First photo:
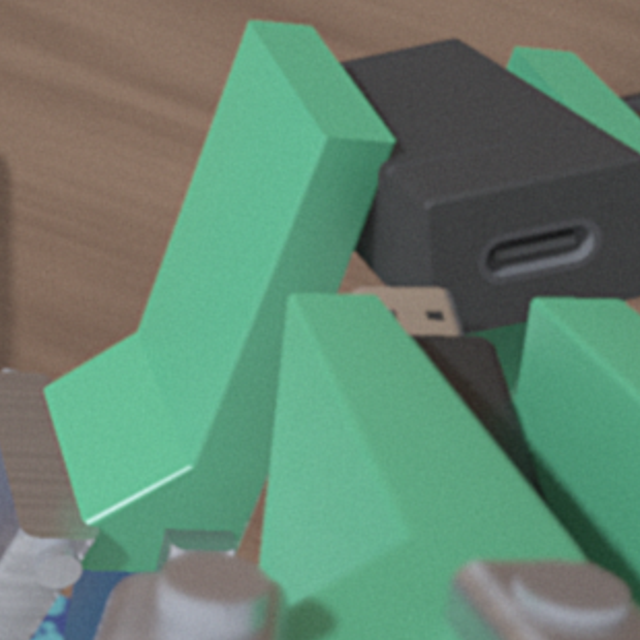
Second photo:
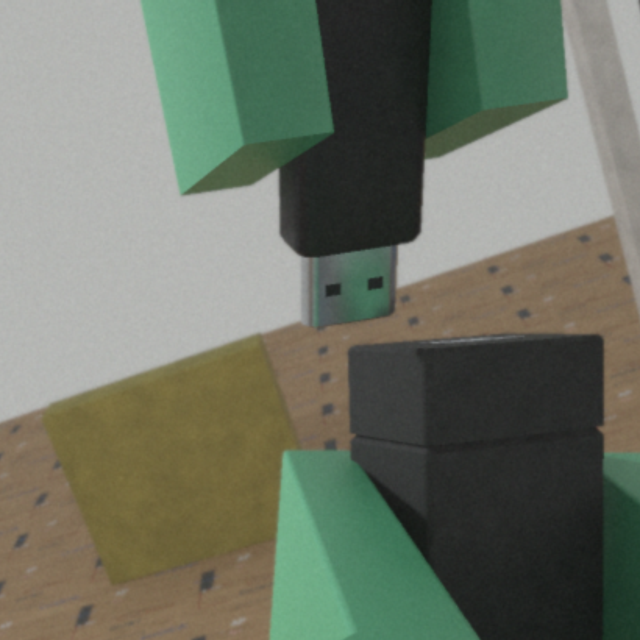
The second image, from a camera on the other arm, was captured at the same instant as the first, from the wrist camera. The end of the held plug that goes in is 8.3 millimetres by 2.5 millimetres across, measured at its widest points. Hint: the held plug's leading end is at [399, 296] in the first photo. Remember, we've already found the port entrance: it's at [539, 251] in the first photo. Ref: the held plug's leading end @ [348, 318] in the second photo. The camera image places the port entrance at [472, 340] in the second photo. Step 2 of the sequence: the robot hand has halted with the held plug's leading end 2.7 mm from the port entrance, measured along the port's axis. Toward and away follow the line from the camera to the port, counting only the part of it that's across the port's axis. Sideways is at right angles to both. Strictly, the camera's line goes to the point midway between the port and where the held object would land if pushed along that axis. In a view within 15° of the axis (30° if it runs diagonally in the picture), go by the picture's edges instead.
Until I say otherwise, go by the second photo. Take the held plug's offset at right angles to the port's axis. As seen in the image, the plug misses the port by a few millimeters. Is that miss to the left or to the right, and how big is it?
To the left, 10.4 mm
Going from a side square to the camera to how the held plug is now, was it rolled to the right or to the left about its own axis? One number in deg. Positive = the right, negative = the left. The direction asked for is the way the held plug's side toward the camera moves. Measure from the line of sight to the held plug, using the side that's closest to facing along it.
21
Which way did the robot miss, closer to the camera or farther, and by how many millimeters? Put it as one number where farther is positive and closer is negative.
-7.2 mm
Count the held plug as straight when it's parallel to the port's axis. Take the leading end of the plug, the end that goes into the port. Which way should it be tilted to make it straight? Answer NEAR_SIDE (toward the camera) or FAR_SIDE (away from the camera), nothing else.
NEAR_SIDE
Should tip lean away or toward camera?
toward
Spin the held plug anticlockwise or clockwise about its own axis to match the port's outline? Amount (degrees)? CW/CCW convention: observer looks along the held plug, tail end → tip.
11 deg anticlockwise
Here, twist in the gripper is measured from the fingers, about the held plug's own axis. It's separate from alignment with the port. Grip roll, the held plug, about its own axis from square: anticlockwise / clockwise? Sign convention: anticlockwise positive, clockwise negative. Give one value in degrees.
0
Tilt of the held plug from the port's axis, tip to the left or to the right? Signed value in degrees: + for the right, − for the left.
-3
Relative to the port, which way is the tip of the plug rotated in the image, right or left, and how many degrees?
Left, 3 degrees
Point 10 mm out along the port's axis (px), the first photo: [597, 299]
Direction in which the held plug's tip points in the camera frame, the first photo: [0.02, -0.71, 0.70]
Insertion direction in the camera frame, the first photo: [-0.08, -0.41, 0.91]
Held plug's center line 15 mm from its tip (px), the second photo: [351, 142]
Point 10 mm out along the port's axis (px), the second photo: [471, 225]
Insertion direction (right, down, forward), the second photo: [0.06, 0.99, 0.14]
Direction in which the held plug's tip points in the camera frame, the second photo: [0.10, 0.86, 0.49]
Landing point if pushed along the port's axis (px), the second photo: [349, 350]
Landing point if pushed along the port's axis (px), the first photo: [387, 283]
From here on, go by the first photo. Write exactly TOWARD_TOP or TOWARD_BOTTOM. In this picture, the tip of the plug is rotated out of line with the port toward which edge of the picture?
TOWARD_TOP
